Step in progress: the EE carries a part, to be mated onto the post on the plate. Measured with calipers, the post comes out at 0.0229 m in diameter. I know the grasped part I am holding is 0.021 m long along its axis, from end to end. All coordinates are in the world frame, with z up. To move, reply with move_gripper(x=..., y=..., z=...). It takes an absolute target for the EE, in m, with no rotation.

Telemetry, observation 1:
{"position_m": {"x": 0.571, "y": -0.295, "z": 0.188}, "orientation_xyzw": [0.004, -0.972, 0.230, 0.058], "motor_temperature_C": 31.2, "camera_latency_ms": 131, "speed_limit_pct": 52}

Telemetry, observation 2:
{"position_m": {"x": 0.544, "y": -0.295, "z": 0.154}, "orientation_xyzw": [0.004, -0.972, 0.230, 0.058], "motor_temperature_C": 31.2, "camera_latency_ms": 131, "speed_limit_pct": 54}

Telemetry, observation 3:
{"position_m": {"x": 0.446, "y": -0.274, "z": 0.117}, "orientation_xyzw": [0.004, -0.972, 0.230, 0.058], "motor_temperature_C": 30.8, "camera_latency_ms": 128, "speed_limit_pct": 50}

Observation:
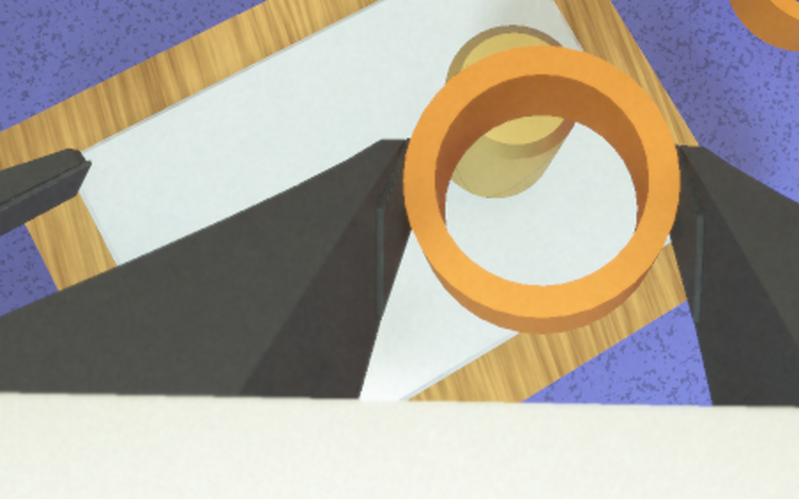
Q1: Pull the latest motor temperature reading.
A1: 30.8 C

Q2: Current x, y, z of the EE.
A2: {"x": 0.446, "y": -0.274, "z": 0.117}

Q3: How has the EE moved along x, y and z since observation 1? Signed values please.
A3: {"x": -0.125, "y": 0.021, "z": -0.071}

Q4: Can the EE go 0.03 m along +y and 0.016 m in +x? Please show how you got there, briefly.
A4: Now at {"x": 0.446, "y": -0.274, "z": 0.117}
Move by {"x": 0.016, "y": 0.030, "z": 0.000}
x: 0.446 + 0.016 = 0.462
y: -0.274 + 0.030 = -0.244
z: 0.117 + 0.000 = 0.117
Answer: move_gripper(x=0.462, y=-0.244, z=0.117)
